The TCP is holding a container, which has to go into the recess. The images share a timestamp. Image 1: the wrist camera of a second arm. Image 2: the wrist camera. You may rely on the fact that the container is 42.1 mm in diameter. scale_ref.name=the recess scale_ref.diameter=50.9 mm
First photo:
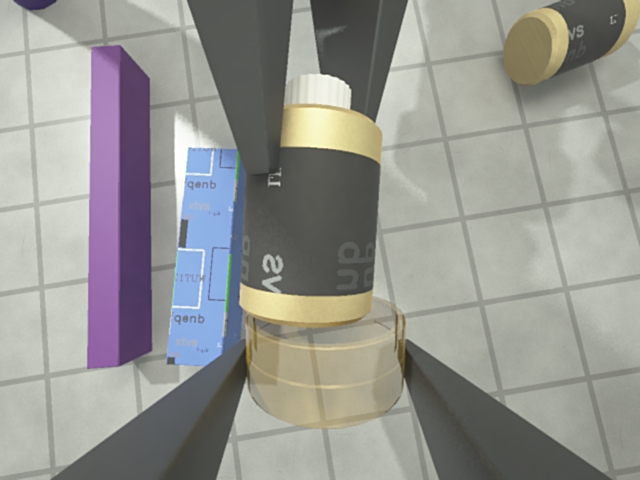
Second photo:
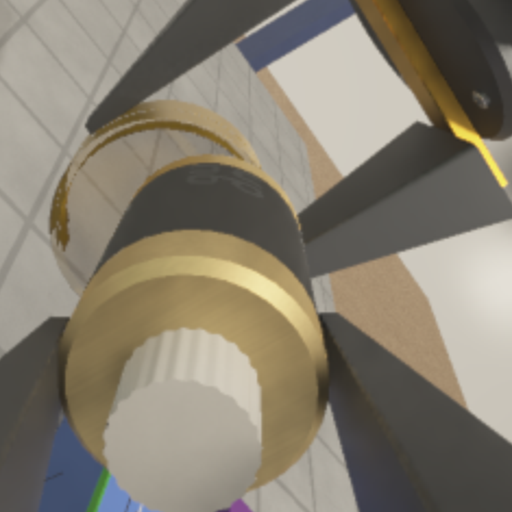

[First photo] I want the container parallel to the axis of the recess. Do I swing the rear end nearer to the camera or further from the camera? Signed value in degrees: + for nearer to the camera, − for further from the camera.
5
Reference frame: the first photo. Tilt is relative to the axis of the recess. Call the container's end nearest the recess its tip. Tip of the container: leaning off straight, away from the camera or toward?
Toward
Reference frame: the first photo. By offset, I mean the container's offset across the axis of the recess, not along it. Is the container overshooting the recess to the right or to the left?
left
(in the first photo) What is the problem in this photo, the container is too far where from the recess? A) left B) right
A
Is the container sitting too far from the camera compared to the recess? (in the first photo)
No
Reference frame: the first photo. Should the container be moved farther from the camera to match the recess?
Yes
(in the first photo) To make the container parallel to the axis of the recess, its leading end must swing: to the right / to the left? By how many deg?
Right, 3°
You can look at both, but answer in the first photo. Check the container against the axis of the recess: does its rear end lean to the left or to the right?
Right
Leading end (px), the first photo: x=306, y=308
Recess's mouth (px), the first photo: x=325, y=311
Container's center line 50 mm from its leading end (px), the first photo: x=314, y=153
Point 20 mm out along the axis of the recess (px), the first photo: x=325, y=256
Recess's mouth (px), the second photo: x=163, y=229
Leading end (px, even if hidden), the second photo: x=211, y=236
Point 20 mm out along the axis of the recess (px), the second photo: x=160, y=266
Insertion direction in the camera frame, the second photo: [-0.04, -0.20, 0.98]
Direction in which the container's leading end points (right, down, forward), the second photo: [0.06, -0.19, 0.98]
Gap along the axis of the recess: 4.6 mm
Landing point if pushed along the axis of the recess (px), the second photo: x=210, y=228
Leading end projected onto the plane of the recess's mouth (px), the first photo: x=306, y=321
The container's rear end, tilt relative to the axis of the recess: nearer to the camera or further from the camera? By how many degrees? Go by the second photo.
0°
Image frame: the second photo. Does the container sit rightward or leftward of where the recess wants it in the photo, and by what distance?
Rightward, 11.5 mm
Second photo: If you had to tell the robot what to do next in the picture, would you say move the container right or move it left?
I'd say move it left.
